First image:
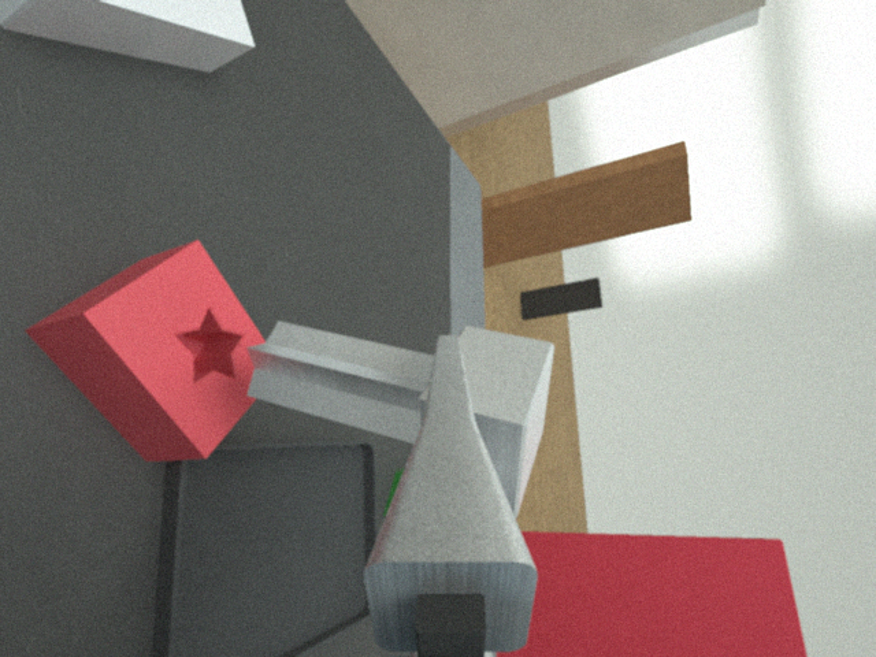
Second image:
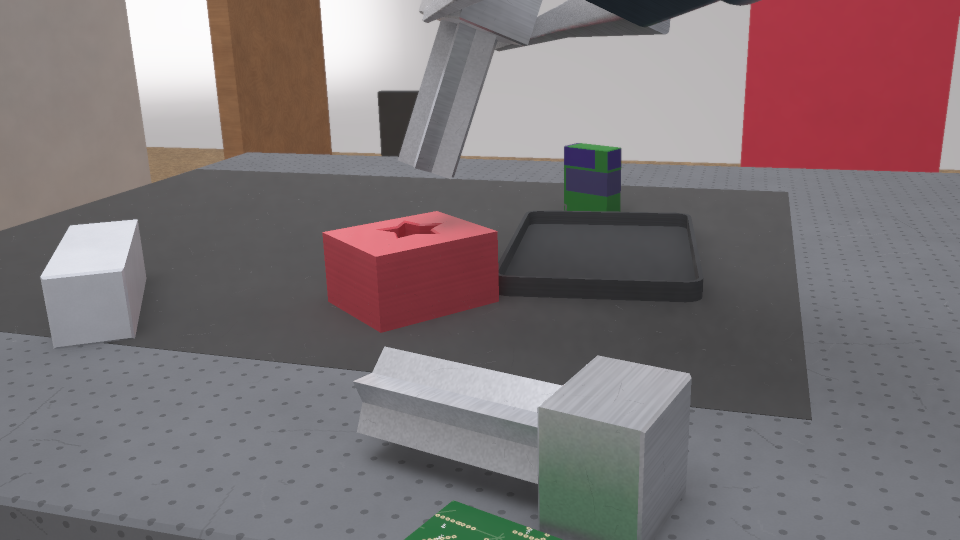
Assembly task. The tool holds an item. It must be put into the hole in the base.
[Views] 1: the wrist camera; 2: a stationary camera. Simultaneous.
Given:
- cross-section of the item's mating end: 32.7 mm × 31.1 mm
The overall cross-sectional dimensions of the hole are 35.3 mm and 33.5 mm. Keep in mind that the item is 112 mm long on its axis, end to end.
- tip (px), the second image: [427, 170]
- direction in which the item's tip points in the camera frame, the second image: [-0.31, 0.94, 0.15]
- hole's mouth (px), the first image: [214, 347]
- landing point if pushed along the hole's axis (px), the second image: [430, 228]
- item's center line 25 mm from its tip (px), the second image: [441, 125]
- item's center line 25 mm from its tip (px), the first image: [321, 374]
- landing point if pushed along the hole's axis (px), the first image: [217, 370]
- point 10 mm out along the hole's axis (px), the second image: [411, 211]

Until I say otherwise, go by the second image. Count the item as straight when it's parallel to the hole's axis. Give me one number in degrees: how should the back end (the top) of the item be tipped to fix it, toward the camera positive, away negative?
+6°
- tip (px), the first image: [270, 361]
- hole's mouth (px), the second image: [412, 228]

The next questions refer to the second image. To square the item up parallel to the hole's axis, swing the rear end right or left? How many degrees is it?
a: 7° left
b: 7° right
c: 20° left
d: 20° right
c

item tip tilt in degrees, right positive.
-20
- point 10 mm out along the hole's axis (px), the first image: [229, 344]

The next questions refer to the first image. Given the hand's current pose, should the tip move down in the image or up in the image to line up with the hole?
up

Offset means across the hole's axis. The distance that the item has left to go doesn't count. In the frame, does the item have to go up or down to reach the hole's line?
It has to go up in the frame.
